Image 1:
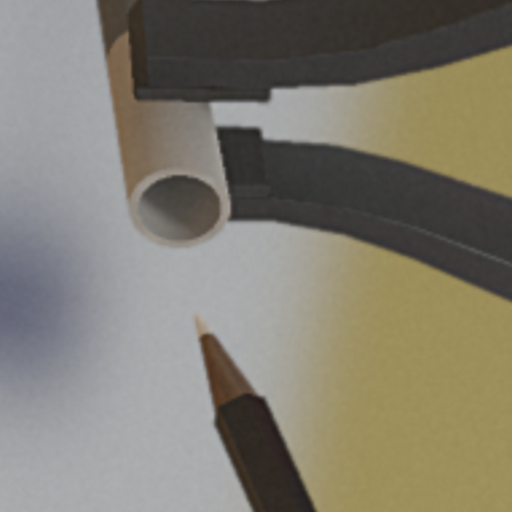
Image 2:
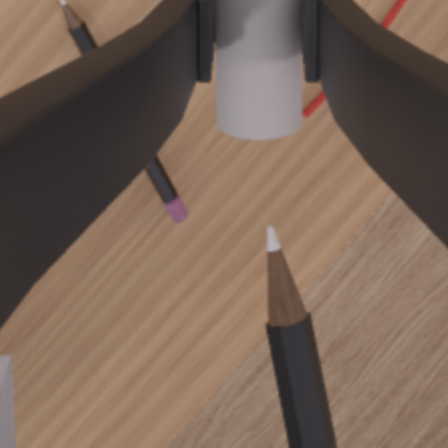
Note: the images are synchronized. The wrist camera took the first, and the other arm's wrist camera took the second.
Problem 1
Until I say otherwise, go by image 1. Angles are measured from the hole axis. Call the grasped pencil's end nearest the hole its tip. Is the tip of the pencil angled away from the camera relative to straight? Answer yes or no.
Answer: no

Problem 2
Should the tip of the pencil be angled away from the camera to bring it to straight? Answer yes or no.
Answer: yes

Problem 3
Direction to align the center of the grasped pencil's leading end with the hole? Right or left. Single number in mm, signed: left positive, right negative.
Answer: -0.3

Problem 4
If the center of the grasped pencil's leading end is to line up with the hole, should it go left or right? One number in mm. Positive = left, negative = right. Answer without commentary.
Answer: -0.3

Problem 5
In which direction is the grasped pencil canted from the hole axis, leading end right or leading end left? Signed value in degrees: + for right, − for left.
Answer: -13

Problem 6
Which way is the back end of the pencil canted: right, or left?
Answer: It's canted right.

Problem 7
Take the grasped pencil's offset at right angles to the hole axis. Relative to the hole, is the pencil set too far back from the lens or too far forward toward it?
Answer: Too far back from the lens, 1.4 mm.

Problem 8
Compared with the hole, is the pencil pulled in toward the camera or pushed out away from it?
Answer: Pushed out
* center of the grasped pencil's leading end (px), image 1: (196, 314)
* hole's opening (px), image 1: (180, 209)
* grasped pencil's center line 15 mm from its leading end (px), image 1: (241, 414)
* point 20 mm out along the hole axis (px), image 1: (200, 322)
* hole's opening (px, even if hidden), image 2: (259, 122)
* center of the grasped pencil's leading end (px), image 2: (269, 225)
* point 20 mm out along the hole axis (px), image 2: (260, 243)
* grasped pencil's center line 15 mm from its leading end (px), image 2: (288, 323)
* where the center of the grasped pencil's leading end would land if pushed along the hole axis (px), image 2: (268, 121)
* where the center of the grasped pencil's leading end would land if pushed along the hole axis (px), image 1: (179, 217)
